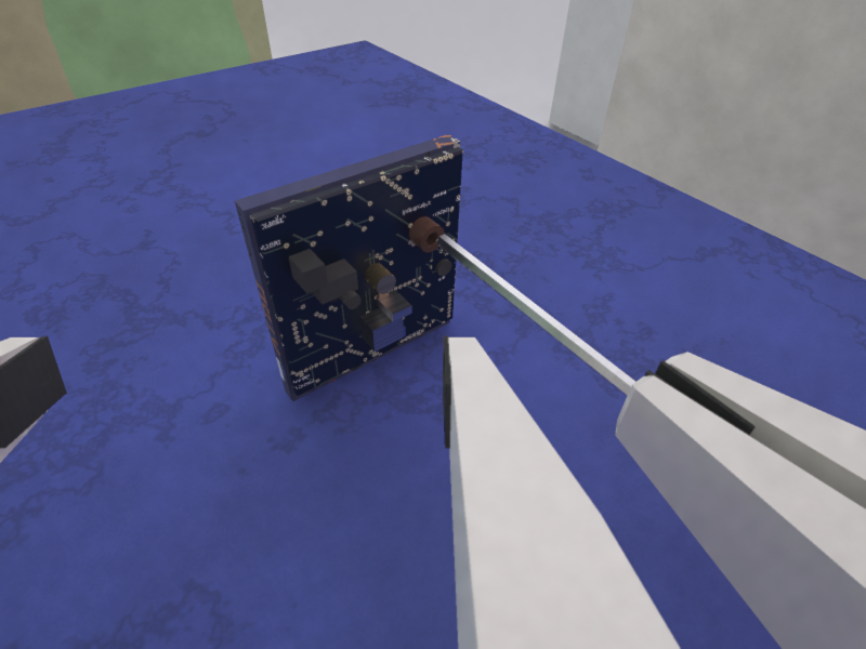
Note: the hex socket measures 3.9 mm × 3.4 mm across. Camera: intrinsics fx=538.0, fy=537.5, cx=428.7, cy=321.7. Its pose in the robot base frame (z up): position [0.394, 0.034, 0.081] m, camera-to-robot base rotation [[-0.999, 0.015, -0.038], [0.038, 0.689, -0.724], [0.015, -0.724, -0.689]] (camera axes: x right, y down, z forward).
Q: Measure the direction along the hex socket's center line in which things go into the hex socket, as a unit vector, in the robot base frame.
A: [0.56, -0.83, 0.00]

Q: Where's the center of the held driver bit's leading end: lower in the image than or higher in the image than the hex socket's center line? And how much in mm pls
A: higher, 1.3 mm

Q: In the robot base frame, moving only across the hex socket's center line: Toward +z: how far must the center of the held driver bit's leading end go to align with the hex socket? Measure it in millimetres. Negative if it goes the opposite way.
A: -1.0

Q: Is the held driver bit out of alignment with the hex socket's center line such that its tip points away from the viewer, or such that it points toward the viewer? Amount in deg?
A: 0°

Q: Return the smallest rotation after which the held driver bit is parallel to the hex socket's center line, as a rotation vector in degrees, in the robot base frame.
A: [0, 0, 0]

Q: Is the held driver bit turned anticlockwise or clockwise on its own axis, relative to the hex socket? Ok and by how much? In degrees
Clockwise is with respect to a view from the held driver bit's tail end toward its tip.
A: Can't tell exactly from this view: probably between 10° clockwise and 19° anticlockwise. A closer look or another angle would help.

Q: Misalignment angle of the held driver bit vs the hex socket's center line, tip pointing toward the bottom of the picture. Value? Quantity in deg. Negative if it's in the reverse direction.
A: 0
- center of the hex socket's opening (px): (432, 239)
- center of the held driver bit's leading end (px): (441, 239)
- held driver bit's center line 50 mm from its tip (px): (586, 353)
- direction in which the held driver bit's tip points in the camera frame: [-0.59, -0.56, 0.58]
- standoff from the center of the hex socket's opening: 2.7 mm
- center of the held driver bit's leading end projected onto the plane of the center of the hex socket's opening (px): (435, 235)
